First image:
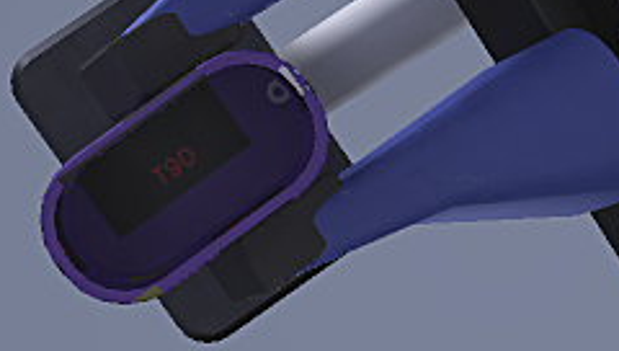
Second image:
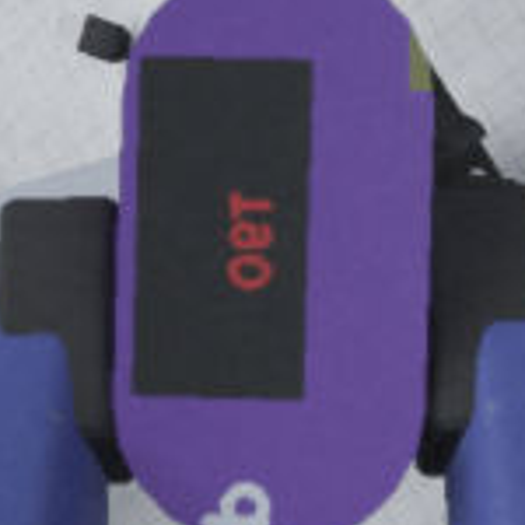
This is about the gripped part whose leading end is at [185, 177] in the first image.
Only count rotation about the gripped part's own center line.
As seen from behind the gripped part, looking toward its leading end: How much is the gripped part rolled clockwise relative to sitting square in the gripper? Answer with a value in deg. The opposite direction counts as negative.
3.1
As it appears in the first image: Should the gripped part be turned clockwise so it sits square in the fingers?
yes
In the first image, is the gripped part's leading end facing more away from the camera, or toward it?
toward
